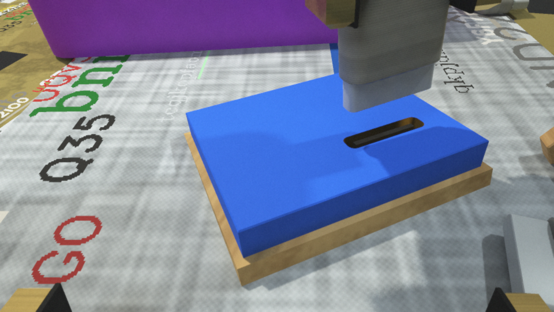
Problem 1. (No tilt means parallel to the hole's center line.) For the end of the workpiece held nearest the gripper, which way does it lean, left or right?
left
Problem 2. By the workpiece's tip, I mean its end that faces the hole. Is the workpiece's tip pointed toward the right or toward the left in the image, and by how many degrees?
Toward the right, 2°
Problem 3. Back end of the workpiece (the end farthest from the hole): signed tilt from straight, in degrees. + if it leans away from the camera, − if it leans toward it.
-2°
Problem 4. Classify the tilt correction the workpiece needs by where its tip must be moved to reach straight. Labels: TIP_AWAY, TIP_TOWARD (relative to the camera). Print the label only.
TIP_TOWARD
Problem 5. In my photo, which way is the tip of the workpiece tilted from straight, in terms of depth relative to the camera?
Away from the camera
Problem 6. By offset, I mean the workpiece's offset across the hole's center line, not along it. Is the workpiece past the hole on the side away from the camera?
No
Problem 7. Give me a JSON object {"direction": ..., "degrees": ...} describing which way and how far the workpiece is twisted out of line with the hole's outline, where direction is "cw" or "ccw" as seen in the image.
{"direction": "cw", "degrees": 2}
